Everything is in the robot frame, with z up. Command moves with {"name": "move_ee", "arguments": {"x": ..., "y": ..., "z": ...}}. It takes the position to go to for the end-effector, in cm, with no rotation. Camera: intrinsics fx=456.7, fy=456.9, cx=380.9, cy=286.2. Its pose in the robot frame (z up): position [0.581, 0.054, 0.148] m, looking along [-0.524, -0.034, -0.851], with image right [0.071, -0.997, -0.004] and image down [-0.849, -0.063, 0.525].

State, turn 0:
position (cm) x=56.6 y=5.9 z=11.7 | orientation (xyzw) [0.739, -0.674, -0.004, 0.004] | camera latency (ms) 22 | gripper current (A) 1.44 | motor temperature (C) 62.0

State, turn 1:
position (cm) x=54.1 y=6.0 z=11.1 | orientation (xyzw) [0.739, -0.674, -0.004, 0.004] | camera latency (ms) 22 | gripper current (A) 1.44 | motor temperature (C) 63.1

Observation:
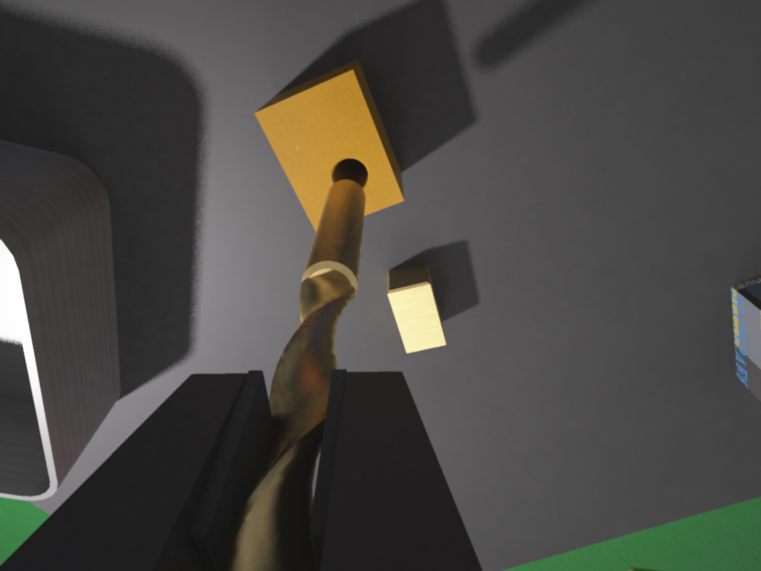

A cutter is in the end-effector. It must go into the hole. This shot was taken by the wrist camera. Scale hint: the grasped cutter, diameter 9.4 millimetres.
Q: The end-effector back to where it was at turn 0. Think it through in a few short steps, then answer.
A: Now at x=54.1 y=6.0 z=11.1
Move by x=2.5 y=-0.1 z=0.6
x: 54.1 + 2.5 = 56.6
y: 6.0 - 0.1 = 5.9
z: 11.1 + 0.6 = 11.7
Answer: {"name": "move_ee", "arguments": {"x": 56.6, "y": 5.9, "z": 11.7}}
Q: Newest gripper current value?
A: 1.44 A
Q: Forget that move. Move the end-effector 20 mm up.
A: {"name": "move_ee", "arguments": {"x": 54.1, "y": 6.0, "z": 13.1}}
